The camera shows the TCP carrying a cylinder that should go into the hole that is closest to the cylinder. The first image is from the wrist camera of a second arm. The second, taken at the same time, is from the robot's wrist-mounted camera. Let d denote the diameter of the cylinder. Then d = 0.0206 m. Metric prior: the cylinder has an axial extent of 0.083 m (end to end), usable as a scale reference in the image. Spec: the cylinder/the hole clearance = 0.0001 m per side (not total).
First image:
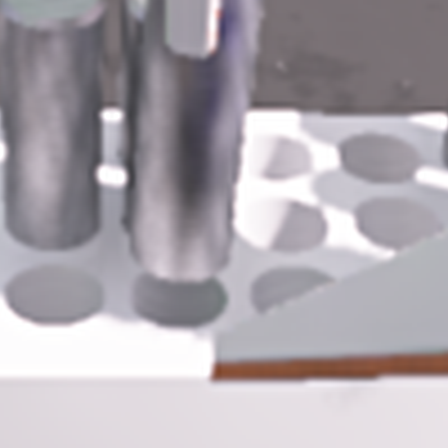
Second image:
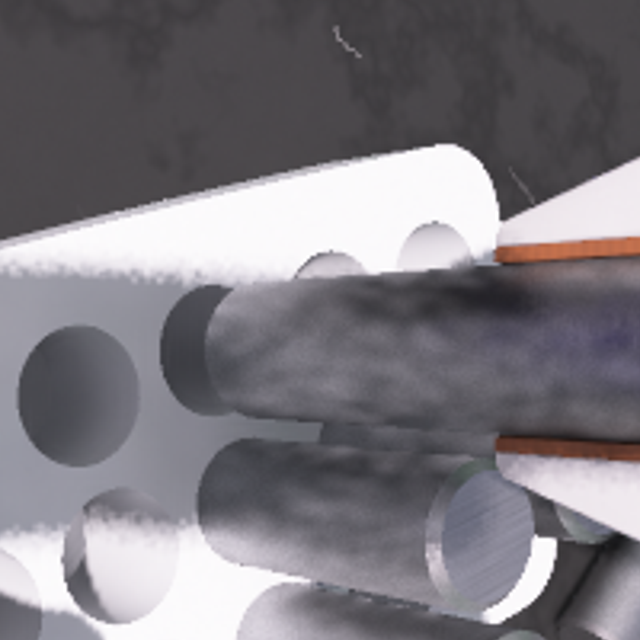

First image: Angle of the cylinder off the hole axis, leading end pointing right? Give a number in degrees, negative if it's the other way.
-1
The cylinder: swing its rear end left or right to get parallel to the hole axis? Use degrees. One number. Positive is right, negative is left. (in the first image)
-1
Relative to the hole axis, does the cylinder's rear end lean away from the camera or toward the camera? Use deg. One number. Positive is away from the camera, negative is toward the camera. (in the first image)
0
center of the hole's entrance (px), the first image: (177, 296)
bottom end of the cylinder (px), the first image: (180, 253)
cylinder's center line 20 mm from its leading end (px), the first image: (188, 171)
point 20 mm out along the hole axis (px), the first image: (183, 217)
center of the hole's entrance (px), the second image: (215, 350)
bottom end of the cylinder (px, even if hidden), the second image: (256, 350)
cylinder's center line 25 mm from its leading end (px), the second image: (361, 349)
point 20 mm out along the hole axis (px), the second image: (292, 351)
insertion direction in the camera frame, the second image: [-0.75, -0.01, 0.66]
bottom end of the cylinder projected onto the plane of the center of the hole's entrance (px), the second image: (215, 350)
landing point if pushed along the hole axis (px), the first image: (177, 296)
